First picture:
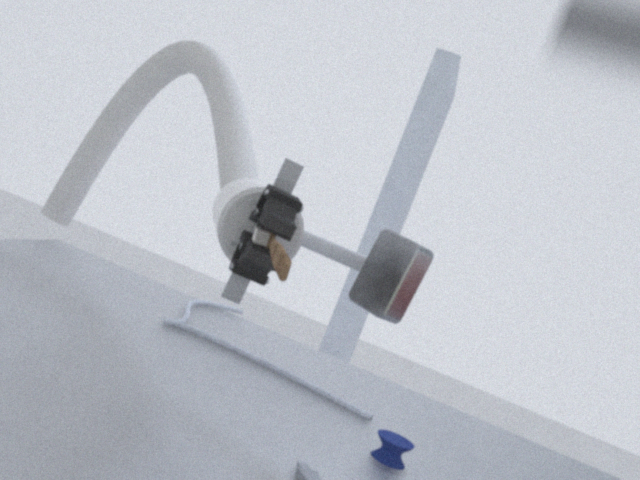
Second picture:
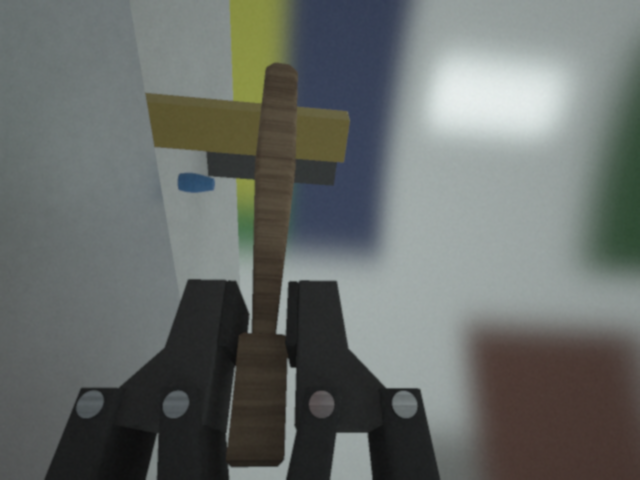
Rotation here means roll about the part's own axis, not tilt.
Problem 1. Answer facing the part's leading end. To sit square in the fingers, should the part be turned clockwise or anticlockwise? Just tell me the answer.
Clockwise
